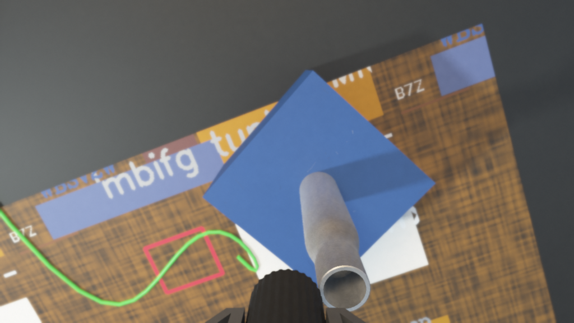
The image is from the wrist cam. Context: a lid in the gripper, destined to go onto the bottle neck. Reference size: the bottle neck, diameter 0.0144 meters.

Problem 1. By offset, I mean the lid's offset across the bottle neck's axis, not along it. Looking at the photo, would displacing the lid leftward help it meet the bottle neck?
No

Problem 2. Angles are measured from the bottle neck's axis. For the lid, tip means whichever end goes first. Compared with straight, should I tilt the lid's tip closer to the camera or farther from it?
Closer to the camera.

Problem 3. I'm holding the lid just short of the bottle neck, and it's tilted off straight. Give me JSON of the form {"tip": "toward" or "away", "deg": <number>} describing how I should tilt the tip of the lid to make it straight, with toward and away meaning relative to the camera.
{"tip": "toward", "deg": 4}
